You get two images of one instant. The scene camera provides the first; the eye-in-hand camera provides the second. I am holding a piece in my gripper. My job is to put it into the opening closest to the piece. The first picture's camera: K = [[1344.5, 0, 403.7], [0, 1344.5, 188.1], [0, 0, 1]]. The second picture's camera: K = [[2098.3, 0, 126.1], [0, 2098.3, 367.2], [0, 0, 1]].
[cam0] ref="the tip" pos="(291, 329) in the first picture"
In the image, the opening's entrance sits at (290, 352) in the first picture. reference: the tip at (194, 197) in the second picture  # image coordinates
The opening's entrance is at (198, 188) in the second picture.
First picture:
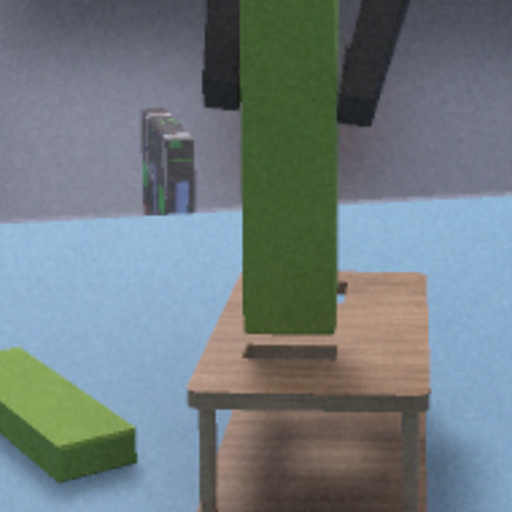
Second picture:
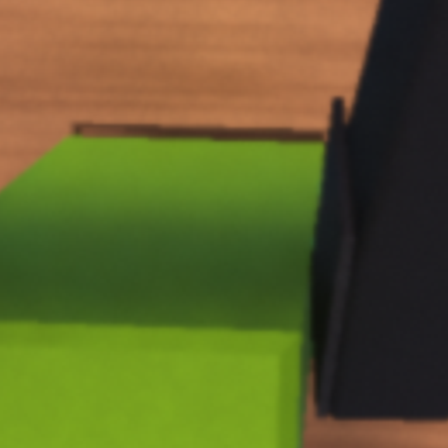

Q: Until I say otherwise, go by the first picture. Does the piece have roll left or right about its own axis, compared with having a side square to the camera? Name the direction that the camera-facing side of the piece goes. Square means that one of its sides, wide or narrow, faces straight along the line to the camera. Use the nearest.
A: left
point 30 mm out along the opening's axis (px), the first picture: (290, 257)
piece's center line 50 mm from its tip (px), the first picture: (290, 169)
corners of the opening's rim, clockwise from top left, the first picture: (248, 344), (337, 346), (335, 359), (243, 358)
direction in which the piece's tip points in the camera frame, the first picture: [-0.01, 0.98, 0.21]
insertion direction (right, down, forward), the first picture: [-0.01, 0.98, 0.21]
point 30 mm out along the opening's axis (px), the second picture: (176, 228)
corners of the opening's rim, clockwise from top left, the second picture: (75, 127), (325, 134), (321, 249), (74, 241)
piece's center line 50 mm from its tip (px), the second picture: (151, 276)
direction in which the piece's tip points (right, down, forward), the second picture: [0.11, -0.21, 0.97]
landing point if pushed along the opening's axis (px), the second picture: (199, 188)
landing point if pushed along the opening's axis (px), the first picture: (291, 352)
